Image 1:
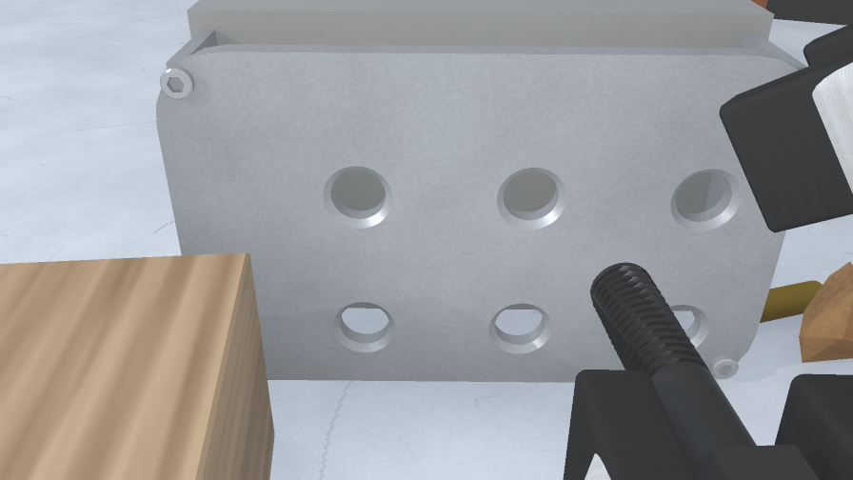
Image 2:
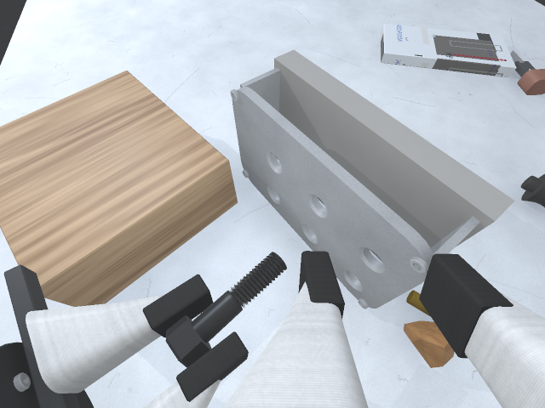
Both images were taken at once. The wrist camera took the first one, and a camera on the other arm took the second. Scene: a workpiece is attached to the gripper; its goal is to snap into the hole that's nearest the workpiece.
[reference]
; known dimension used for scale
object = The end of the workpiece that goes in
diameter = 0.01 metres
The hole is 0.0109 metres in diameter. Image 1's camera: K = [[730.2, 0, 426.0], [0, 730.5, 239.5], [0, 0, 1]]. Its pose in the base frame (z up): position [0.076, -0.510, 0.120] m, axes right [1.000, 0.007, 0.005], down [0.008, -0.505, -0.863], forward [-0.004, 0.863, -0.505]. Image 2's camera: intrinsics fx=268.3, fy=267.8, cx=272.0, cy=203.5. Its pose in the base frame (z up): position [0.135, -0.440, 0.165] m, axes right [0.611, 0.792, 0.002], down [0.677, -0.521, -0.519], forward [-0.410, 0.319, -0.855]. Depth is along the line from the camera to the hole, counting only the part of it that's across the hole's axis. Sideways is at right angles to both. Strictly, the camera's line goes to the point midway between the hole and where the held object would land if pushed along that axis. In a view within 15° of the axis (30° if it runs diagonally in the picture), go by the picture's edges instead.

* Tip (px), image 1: [619, 287]
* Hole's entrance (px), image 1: [531, 199]
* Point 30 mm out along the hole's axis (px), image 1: [553, 284]
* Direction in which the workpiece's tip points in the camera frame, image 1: [-0.08, -0.50, 0.86]
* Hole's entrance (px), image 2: [317, 206]
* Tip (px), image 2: [279, 260]
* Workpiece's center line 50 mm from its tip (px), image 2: [178, 350]
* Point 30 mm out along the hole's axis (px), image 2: [267, 241]
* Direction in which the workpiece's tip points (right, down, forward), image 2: [0.73, -0.58, 0.36]
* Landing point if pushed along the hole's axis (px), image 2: [332, 220]
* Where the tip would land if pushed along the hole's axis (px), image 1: [584, 197]
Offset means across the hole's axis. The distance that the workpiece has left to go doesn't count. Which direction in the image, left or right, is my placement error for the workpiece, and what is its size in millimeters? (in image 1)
Right, 9.7 mm
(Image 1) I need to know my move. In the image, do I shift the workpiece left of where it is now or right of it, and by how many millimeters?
Left of it, 9.7 mm
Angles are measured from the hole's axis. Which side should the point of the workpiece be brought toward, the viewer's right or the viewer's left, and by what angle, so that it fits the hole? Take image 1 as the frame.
The viewer's right, 4.8°
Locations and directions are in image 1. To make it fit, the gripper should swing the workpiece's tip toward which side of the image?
Right
